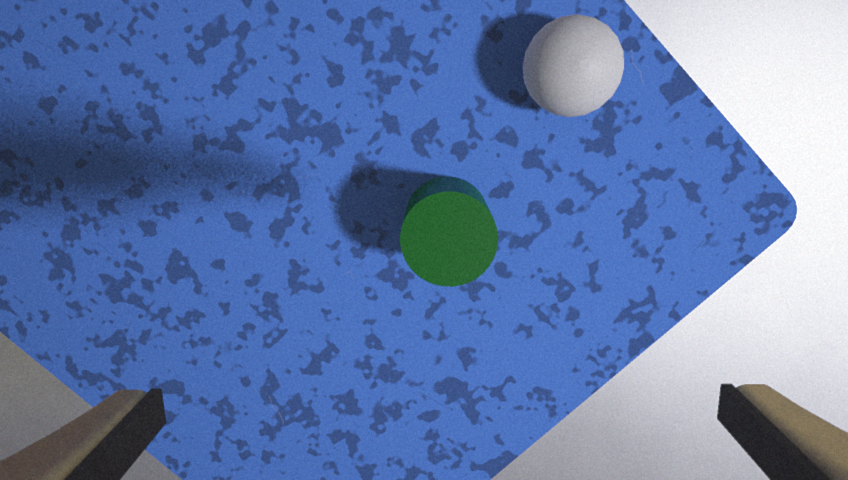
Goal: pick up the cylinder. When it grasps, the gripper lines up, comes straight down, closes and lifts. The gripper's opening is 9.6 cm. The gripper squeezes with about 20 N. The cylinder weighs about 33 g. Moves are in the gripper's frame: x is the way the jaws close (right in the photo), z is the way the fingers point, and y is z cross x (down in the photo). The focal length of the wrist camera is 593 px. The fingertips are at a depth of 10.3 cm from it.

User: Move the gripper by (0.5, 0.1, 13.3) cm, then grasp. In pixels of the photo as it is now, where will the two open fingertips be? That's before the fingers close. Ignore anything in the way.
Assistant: (326, 235) and (571, 232)

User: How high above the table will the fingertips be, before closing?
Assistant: 1.5 cm

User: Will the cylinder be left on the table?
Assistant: No.
